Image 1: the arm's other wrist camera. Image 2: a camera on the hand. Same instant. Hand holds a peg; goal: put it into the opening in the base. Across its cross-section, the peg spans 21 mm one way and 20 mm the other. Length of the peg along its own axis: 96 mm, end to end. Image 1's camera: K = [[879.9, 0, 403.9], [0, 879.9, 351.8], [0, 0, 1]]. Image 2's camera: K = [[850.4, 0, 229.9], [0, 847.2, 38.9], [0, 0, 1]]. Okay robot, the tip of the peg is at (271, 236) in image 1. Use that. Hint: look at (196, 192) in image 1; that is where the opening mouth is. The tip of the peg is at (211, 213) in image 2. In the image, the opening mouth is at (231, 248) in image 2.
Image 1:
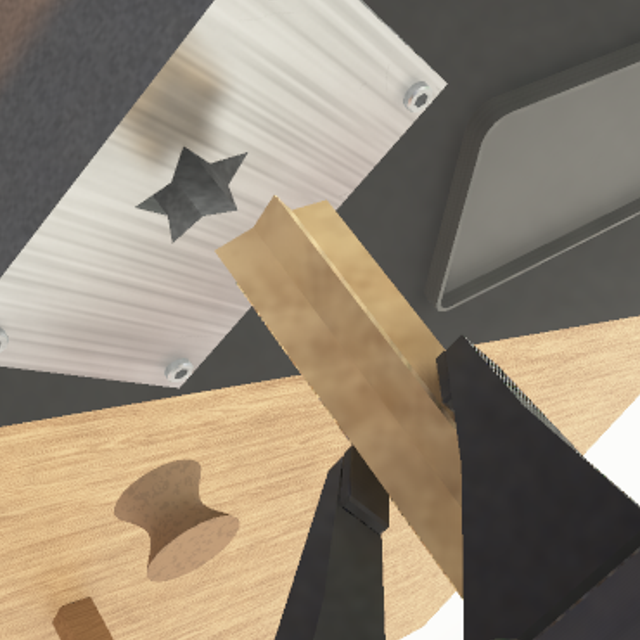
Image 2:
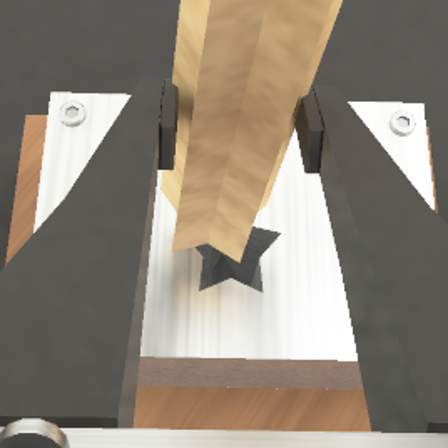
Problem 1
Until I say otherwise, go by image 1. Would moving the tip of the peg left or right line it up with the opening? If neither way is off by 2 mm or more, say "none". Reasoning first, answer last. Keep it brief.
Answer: Leading end at (271, 236), opening at (196, 192)
Gap along the axis ≈ 15.7 mm
Pushed straight in, it lands at (223, 176)
Its miss has a component of 31.1 px right
Scale that way ≈ 5.89 px/mm
Offset = 31.1 / 5.89 = 5.3 mm
Final answer: left
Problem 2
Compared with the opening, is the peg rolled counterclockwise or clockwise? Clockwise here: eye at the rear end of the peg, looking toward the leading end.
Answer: clockwise
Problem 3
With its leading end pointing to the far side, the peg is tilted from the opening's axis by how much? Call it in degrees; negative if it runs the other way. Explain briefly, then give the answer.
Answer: If it were straight, the peg would be seen about 55° from end-on
It's seen about 61° from end-on
Its rear end leans 61 - 55 = 6° to the far side, so its leading end points to the near side
Final answer: -6
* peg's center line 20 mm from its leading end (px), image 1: (339, 328)
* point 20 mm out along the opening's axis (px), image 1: (257, 272)
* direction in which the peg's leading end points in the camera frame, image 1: [-0.58, -0.76, 0.30]
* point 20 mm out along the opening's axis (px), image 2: (236, 220)
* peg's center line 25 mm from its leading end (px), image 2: (225, 157)
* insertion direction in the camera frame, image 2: [-0.05, 0.48, 0.88]
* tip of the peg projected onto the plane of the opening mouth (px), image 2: (209, 235)
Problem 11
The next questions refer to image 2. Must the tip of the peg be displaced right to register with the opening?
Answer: yes
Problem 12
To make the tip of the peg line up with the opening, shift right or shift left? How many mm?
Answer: 5.0 mm right
